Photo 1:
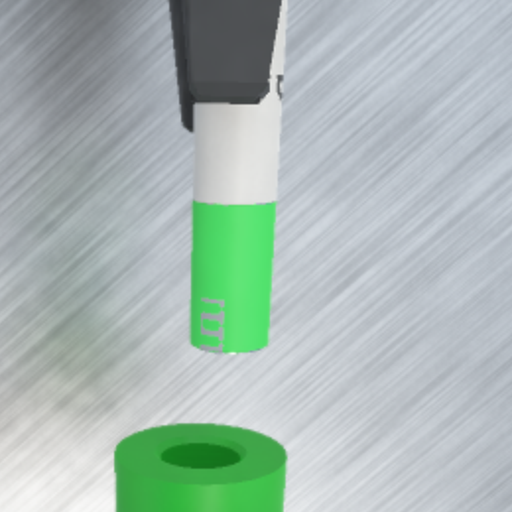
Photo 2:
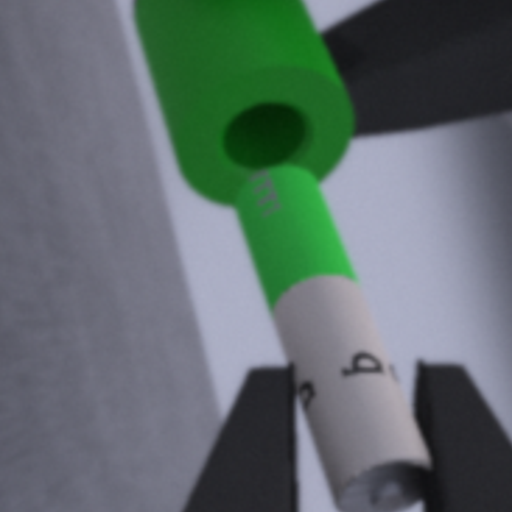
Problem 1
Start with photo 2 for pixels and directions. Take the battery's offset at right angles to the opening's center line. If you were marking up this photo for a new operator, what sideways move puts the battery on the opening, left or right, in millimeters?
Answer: Right, 1.2 mm
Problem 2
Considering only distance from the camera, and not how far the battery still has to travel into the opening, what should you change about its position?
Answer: Move it farther from the camera
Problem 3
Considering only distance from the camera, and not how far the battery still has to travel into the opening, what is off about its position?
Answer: It is too close to the camera
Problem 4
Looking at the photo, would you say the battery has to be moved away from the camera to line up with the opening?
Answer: Yes
